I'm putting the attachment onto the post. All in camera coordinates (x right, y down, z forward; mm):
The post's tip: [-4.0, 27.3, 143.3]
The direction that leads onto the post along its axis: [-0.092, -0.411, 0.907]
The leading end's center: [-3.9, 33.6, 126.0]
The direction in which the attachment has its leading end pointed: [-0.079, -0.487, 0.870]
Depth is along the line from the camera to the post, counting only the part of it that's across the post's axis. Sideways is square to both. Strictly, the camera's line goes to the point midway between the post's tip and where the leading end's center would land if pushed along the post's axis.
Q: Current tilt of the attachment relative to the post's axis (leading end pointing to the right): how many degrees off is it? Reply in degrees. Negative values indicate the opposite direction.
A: 1

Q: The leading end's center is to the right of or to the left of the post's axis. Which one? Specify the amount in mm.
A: 1.4 mm left

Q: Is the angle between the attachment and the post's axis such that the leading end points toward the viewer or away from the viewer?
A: Toward

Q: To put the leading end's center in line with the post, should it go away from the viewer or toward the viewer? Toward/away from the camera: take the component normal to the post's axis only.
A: Away
